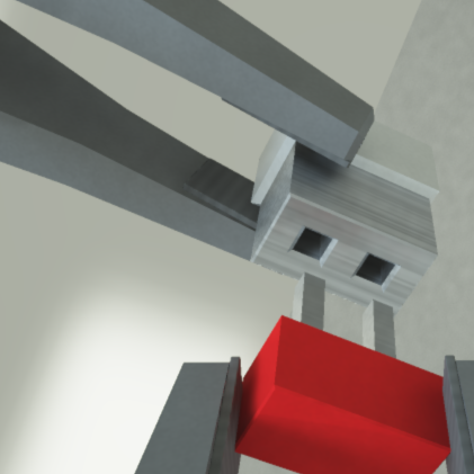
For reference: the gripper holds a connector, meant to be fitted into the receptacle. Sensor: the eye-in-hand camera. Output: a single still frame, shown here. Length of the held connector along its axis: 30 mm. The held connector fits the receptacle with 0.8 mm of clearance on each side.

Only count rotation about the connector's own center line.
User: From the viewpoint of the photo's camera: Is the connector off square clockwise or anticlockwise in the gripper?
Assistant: clockwise
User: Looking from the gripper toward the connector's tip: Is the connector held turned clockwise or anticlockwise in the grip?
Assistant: clockwise
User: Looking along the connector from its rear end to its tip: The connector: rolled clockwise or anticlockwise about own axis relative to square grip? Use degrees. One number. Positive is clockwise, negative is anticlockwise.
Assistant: 27
